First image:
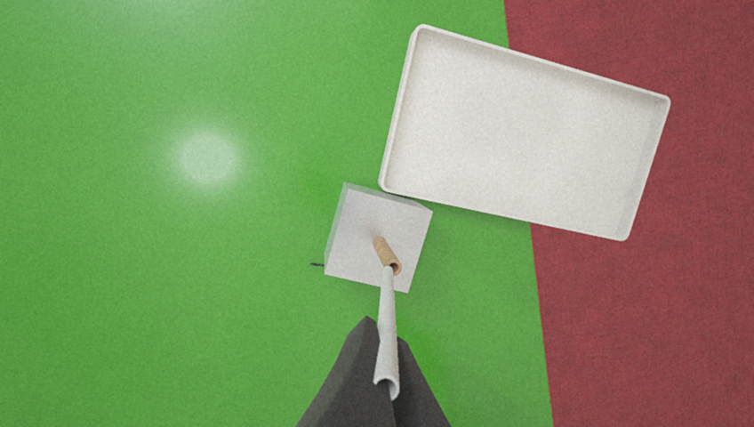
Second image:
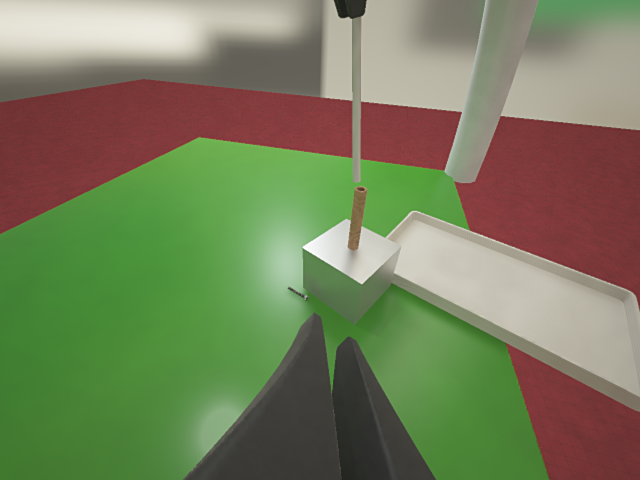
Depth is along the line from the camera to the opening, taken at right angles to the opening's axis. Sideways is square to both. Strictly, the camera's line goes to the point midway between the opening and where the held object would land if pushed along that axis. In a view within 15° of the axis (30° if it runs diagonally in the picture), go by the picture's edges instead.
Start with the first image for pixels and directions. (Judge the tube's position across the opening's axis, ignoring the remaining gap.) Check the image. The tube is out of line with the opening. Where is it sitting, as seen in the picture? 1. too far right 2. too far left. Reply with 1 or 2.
2
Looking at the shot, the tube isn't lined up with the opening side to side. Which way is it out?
Left
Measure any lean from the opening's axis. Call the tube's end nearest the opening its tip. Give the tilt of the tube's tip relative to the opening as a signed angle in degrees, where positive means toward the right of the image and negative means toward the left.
+5°
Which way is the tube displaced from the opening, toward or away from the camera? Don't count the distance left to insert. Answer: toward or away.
toward
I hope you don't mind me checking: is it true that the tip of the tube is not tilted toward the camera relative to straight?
Yes
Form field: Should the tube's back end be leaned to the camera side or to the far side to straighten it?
The back end should be leaned 12° to the far side.
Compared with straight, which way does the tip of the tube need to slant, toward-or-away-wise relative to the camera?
Toward the camera
